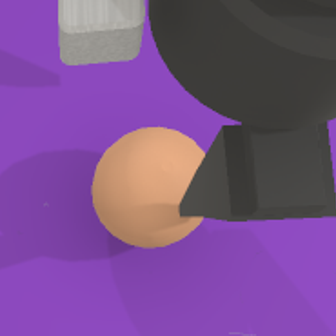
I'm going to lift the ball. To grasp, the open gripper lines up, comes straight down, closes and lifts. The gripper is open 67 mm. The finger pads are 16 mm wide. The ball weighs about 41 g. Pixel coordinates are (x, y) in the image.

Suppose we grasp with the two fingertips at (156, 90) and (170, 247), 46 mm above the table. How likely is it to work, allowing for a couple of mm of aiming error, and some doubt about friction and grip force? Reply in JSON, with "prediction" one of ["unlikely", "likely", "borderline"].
{"prediction": "unlikely"}
